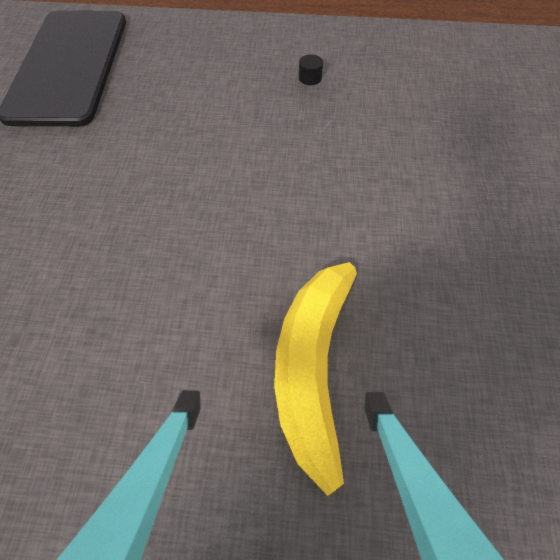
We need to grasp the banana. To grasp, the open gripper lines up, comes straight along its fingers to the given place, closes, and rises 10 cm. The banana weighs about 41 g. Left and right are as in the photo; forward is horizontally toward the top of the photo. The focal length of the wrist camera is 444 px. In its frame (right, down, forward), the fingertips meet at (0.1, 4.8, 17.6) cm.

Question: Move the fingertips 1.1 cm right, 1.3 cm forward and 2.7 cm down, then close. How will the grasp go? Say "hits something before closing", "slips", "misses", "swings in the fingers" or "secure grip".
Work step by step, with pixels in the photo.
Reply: Open fingertips: (235, 386) and (376, 388)
Their height above the table: 2.6 cm
Way in: clear.
Between the pads: nothing. They close 0.1 cm short of it.
Answer: misses
